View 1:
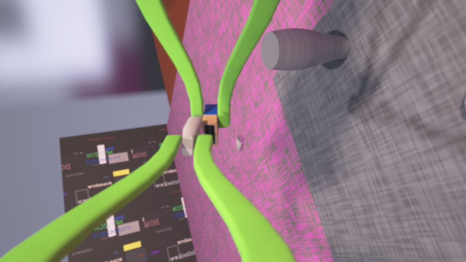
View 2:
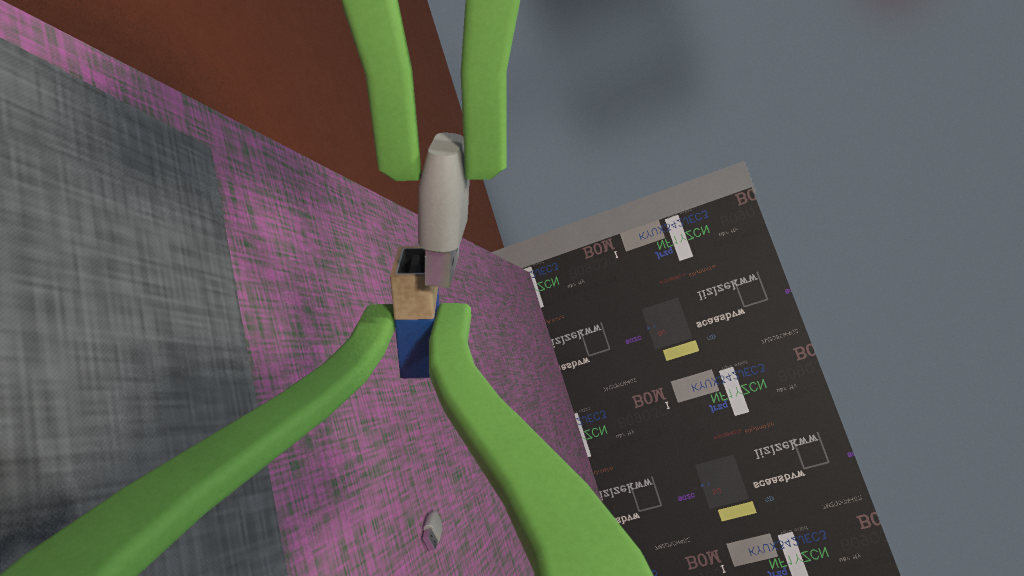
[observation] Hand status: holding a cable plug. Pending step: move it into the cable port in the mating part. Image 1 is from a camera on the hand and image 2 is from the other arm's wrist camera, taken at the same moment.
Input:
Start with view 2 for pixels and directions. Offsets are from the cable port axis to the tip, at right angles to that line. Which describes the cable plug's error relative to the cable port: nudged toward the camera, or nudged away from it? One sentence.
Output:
It's nudged toward the camera.
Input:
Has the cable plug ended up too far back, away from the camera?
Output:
No
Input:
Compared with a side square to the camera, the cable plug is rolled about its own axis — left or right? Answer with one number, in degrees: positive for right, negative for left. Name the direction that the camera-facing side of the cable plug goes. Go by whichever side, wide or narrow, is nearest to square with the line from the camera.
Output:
-9
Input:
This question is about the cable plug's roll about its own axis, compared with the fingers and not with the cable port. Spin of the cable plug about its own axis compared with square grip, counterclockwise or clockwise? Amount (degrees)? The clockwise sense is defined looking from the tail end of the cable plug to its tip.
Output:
clockwise, 7°
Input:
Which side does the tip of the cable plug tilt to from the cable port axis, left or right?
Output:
left
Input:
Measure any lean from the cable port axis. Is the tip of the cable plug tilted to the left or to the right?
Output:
The tip is tilted to the left.
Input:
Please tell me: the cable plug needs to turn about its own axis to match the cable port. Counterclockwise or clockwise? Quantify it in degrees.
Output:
counterclockwise, 7°
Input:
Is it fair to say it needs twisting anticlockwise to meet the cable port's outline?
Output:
Yes
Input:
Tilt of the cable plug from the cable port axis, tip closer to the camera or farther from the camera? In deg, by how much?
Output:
farther, 7°
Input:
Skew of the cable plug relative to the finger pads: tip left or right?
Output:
left
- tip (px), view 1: [197, 124]
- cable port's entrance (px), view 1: [209, 134]
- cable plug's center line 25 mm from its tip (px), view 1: [187, 145]
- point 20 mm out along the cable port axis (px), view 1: [207, 156]
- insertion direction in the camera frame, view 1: [-0.01, -0.51, 0.86]
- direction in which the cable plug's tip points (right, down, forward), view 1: [0.07, -0.41, 0.91]
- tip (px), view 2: [442, 271]
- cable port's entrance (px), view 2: [413, 260]
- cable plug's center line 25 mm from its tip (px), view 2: [446, 146]
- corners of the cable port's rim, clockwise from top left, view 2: [404, 249], [429, 248], [424, 273], [397, 273]
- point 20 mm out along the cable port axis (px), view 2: [406, 163]
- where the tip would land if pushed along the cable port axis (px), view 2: [442, 275]
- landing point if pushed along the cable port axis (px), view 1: [197, 123]
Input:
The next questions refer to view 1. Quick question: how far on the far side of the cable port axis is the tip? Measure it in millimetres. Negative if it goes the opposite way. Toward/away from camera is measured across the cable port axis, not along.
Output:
-6
